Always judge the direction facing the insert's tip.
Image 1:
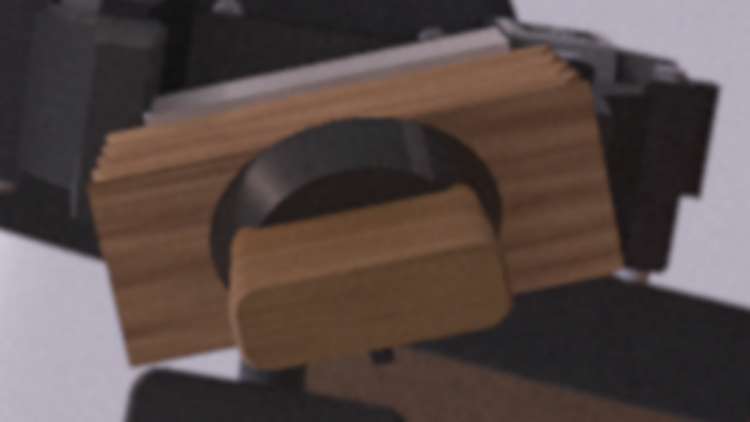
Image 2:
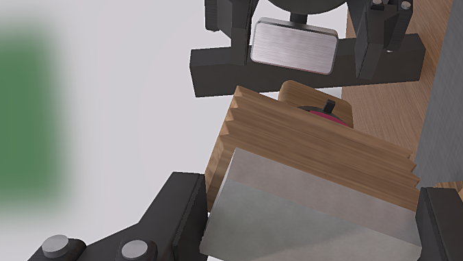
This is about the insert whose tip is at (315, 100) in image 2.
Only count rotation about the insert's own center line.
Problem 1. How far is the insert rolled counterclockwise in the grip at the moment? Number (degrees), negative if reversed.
20
